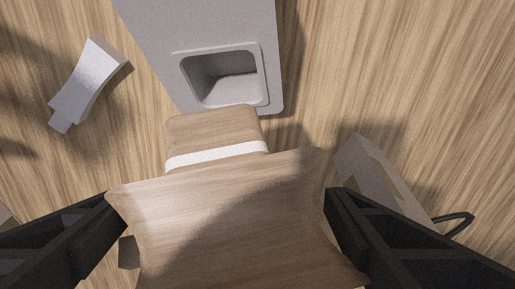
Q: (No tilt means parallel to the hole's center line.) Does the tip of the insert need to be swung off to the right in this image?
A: Yes.
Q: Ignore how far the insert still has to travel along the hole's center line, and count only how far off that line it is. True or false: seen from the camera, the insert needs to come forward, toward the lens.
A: False
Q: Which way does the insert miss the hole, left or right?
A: left
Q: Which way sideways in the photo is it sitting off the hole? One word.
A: left
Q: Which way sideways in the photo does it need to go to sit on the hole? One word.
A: right
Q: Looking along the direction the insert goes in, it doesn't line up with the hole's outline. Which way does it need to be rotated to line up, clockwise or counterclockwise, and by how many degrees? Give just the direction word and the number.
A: counterclockwise 8
